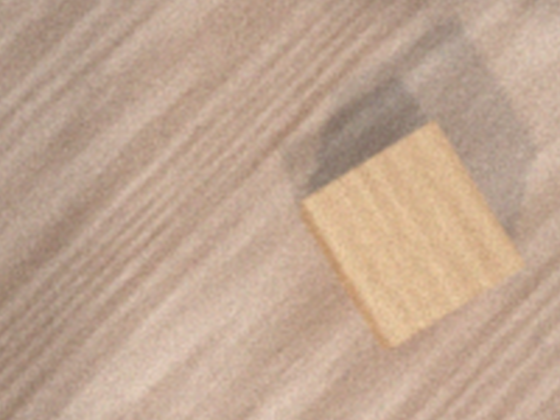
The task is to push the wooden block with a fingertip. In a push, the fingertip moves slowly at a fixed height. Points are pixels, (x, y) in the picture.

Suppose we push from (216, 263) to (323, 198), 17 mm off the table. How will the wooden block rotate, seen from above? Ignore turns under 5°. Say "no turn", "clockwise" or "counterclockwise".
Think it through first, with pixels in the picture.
In the picture, it goes mostly right.
The center of mass is at (407, 240).
The push's line passes above the center of mass.
Pushing right, above the center of mass, turns it clockwise.
Answer: clockwise
